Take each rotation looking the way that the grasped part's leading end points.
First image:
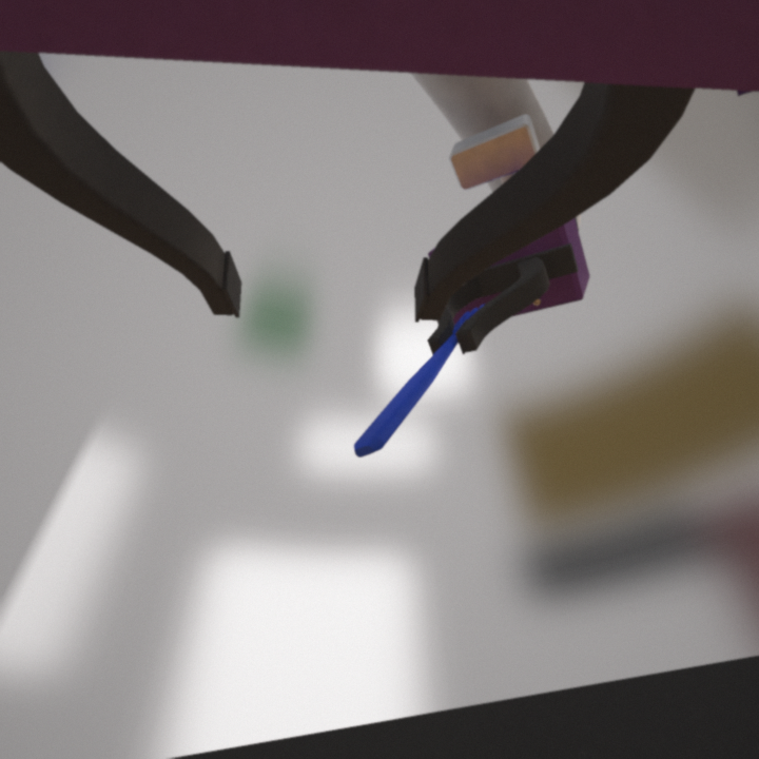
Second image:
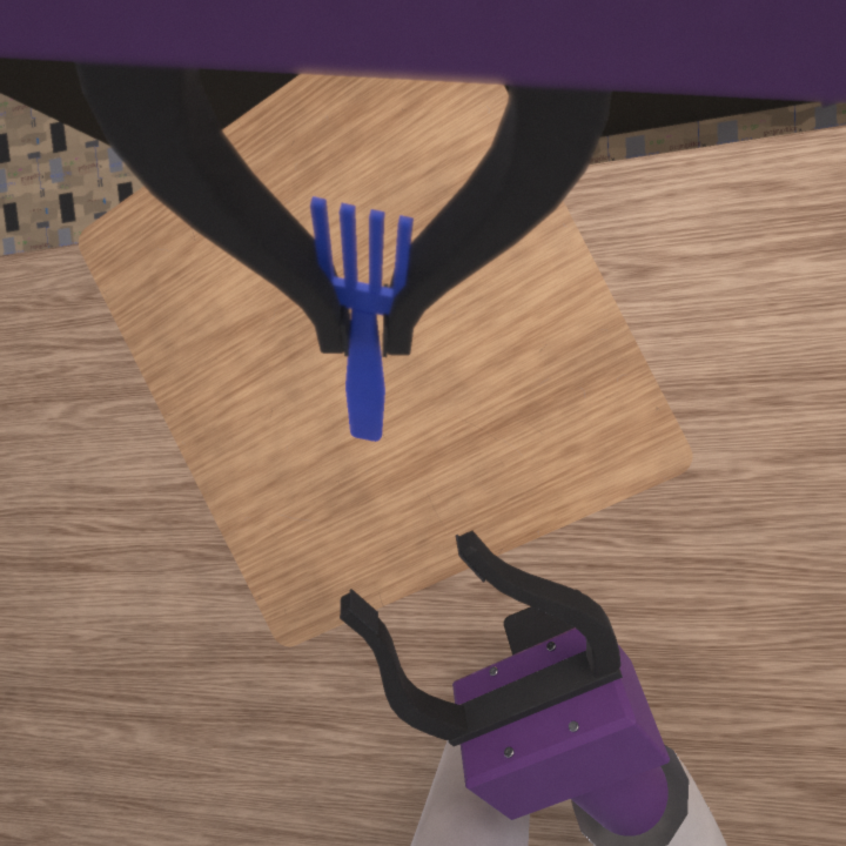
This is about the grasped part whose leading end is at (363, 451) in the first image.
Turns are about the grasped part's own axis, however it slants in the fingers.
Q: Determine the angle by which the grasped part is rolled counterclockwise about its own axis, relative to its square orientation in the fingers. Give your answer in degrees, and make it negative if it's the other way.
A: -10.8
